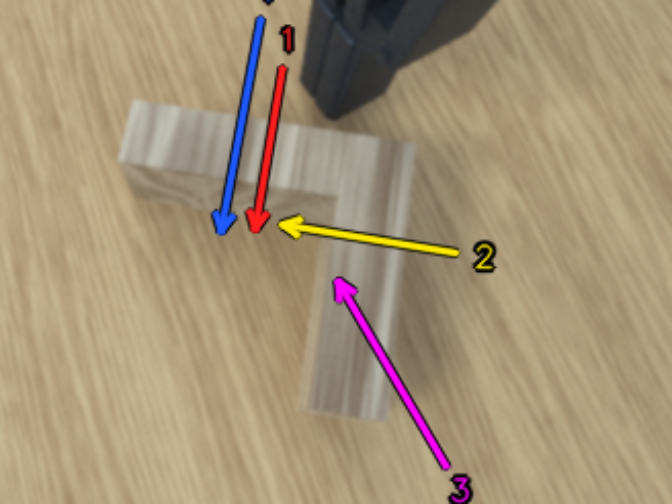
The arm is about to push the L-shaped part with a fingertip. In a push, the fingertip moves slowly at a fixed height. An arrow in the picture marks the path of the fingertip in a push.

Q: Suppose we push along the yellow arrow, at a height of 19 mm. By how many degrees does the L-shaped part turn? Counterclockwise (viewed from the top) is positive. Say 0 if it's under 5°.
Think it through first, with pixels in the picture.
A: The push goes from (456, 252) to (282, 224).
In the picture, it goes mostly left.
The center of mass is at (299, 228). Projected to the push's height, it's at (300, 224).
The push's line passes through the center of mass.
Pushing left, through the center of mass, slides it with almost no turn.
Answer: 0
